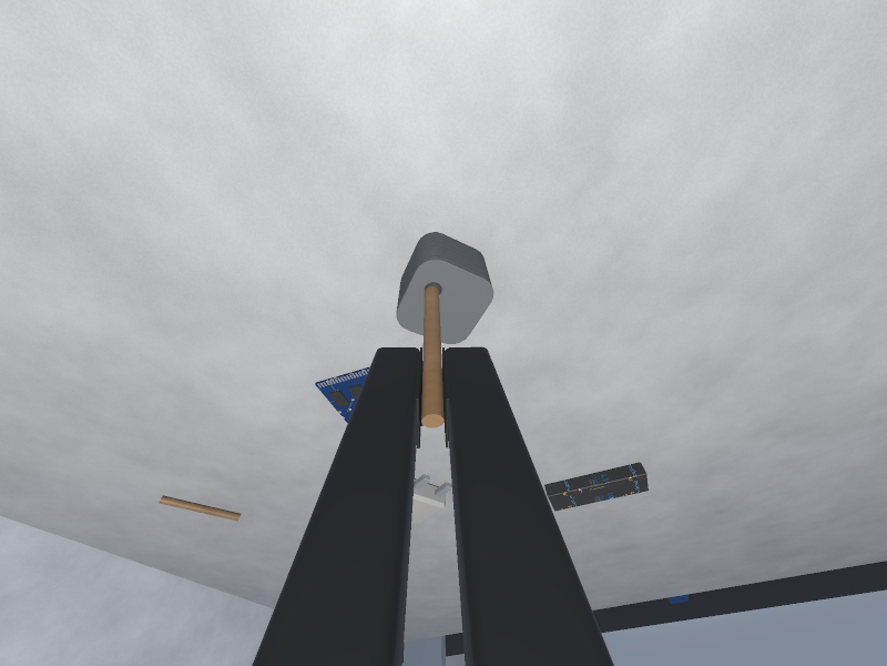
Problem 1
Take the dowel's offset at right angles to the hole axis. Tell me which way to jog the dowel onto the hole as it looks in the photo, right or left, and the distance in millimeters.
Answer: Right, 0.7 millimeters
